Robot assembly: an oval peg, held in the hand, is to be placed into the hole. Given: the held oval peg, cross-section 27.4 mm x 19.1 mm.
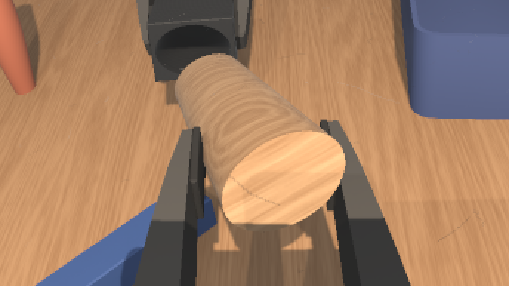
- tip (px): (208, 81)
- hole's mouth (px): (192, 50)
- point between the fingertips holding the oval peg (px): (261, 141)
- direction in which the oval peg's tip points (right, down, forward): [-0.21, -0.30, 0.93]
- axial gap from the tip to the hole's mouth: 20.8 mm
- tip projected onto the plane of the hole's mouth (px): (210, 57)
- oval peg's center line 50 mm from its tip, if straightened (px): (201, 158)
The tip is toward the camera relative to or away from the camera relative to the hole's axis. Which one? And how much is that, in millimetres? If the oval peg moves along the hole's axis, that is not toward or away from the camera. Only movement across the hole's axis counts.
away, 2.2 mm
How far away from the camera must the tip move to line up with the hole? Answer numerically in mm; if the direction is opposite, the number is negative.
-2.2
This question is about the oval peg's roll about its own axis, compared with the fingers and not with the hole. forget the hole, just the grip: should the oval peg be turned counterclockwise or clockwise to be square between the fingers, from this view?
clockwise
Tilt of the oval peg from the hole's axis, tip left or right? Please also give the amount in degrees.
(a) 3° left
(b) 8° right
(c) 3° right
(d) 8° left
d
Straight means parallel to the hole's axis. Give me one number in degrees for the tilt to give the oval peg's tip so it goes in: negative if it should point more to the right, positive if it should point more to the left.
-8°
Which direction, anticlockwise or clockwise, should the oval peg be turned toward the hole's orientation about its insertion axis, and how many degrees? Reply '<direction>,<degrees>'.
clockwise,22
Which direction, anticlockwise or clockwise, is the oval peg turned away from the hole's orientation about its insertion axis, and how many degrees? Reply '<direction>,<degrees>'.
anticlockwise,22
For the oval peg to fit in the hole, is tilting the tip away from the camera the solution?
No
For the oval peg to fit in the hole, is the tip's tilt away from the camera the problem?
Yes
